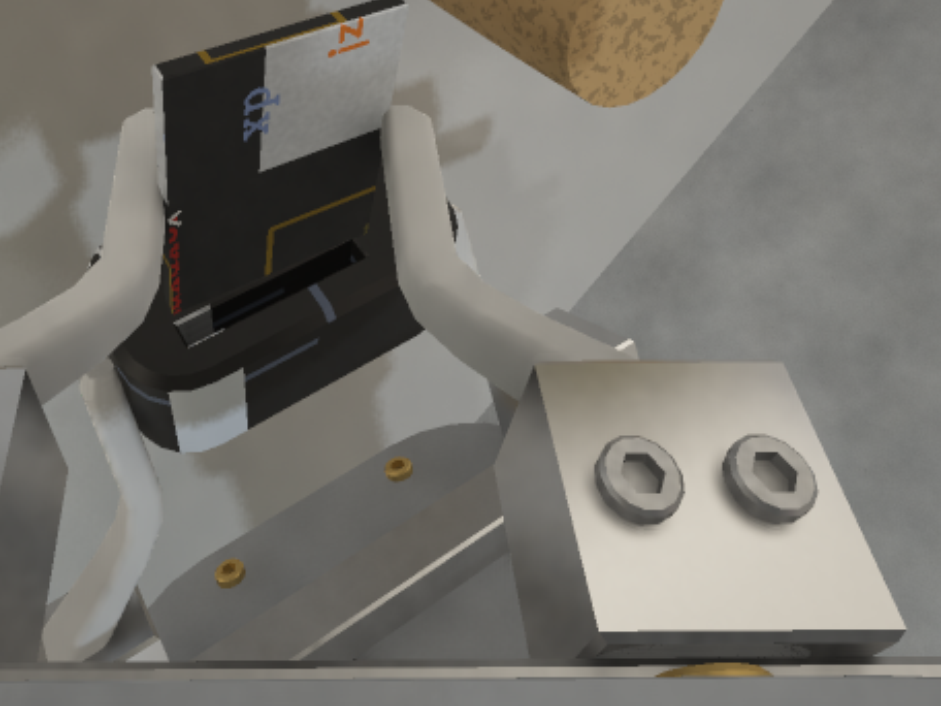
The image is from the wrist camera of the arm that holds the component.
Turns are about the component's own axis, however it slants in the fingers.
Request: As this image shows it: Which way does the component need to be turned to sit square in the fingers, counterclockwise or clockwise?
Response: Clockwise
